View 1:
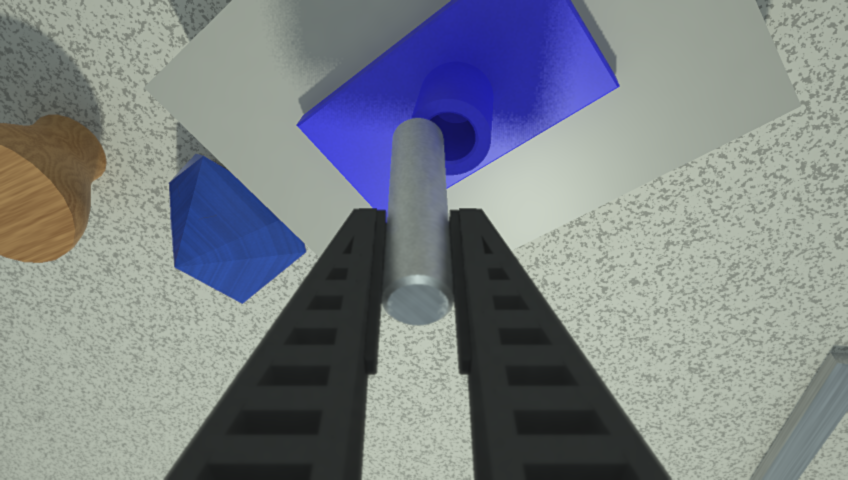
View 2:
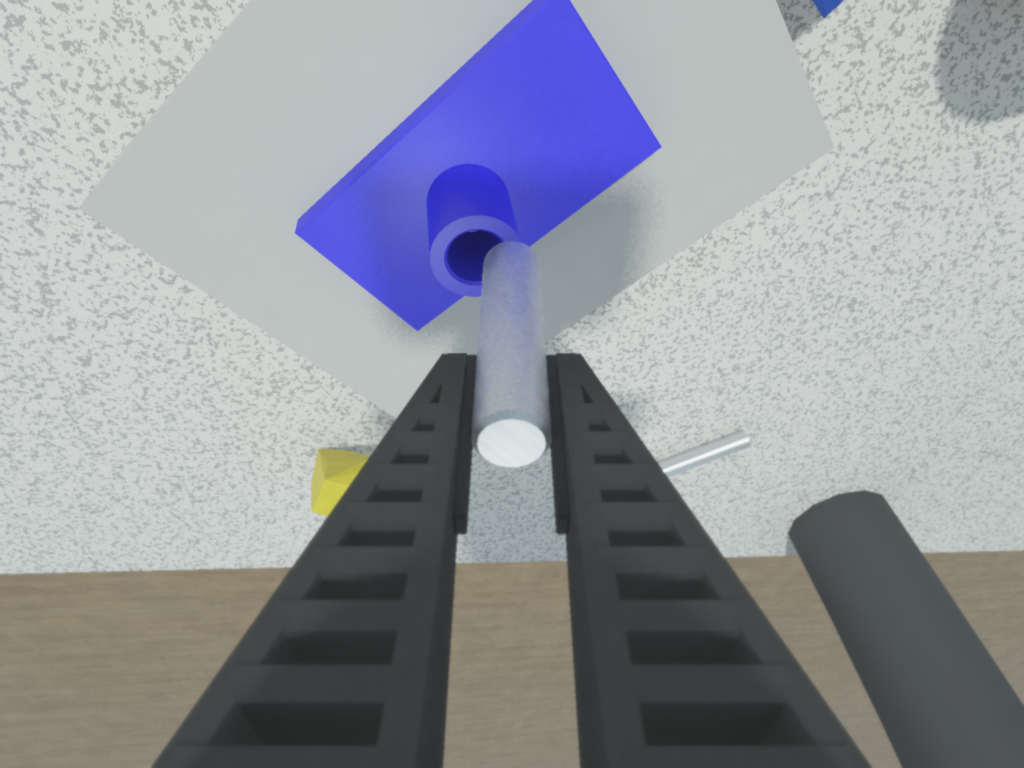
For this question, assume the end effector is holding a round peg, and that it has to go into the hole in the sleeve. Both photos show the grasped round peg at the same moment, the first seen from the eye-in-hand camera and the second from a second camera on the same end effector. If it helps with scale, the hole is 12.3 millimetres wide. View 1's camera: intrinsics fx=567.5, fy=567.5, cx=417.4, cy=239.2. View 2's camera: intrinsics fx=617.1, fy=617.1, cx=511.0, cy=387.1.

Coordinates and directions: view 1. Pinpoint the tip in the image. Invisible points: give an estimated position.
(417, 138)
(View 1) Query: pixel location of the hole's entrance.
(448, 138)
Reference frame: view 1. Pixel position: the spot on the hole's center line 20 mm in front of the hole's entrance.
(440, 183)
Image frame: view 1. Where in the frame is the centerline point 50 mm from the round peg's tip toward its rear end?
(417, 298)
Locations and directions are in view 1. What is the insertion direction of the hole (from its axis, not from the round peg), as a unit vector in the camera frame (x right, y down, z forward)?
[0.13, -0.60, 0.79]
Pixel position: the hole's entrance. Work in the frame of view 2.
(477, 258)
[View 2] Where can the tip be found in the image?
(511, 264)
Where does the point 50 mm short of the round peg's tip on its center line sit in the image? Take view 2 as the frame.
(511, 436)
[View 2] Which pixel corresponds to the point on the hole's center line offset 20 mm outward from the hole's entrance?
(486, 317)
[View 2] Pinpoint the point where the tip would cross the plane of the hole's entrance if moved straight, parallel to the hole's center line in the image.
(510, 258)
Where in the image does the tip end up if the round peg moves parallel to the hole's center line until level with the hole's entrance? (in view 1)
(419, 134)
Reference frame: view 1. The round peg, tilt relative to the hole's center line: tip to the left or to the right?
left
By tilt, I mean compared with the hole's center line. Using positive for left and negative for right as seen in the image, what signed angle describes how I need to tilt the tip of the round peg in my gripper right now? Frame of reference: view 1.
-7.8°
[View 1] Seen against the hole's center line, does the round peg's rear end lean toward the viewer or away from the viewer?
away
